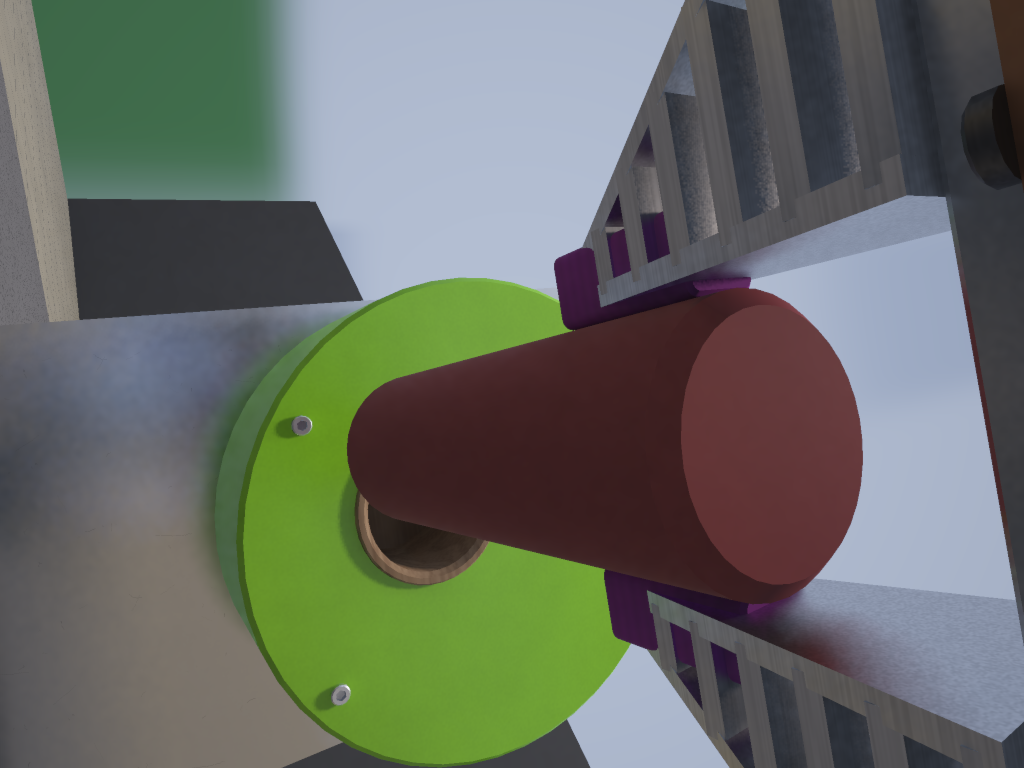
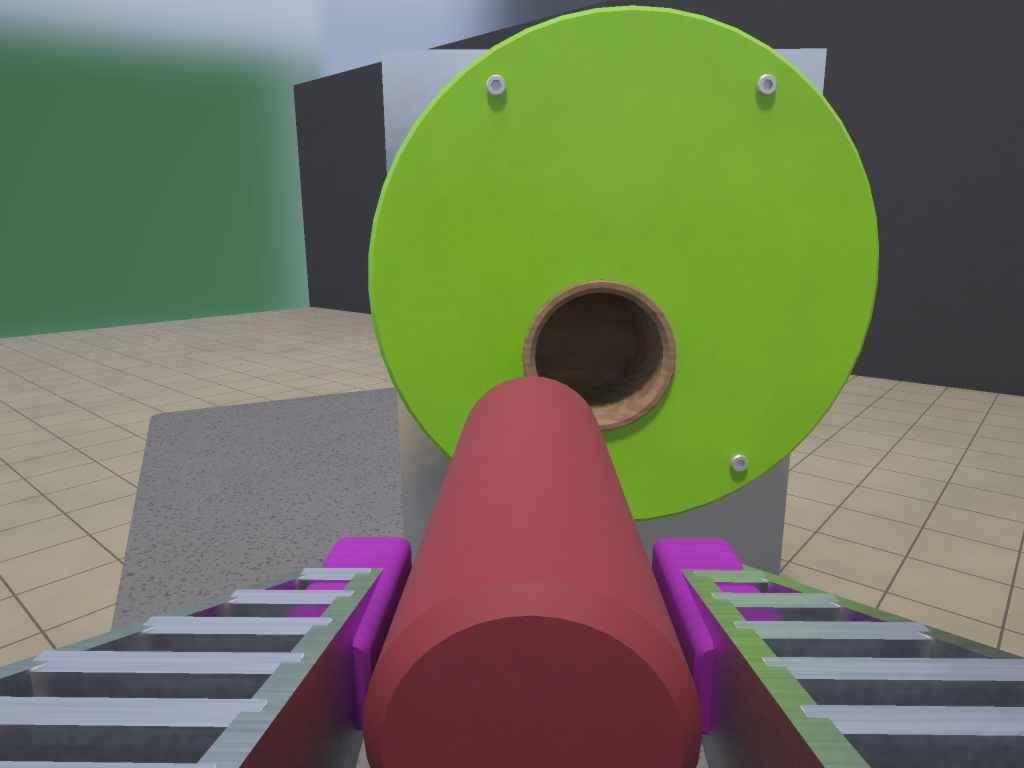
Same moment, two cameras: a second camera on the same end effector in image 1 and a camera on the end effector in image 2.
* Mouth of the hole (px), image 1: (432, 506)
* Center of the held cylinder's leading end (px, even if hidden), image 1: (414, 447)
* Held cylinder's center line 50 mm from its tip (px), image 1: (556, 445)
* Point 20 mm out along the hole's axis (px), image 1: (468, 516)
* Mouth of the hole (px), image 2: (599, 357)
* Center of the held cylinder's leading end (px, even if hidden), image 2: (531, 441)
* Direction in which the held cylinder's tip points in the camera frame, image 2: [0.02, -0.20, 0.98]
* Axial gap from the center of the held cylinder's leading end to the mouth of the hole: 26.4 mm
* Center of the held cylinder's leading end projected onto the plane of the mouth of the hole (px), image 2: (527, 408)
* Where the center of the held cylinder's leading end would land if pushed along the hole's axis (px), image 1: (373, 443)

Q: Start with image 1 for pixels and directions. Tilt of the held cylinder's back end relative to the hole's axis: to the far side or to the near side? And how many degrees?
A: 0°

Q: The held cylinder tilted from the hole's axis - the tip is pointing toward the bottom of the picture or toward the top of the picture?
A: Down

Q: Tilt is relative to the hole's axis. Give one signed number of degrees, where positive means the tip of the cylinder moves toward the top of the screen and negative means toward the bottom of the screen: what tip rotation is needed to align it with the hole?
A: 2

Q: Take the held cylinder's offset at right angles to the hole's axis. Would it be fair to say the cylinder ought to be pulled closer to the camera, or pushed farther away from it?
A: pushed

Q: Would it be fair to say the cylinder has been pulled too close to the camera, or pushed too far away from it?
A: pulled

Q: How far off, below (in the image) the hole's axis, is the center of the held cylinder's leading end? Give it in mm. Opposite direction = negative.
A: -11.8

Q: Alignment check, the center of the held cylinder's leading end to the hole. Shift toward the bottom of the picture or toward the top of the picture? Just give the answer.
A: Down

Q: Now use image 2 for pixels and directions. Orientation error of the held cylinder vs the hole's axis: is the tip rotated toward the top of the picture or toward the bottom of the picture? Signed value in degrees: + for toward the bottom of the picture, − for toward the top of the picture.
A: 1
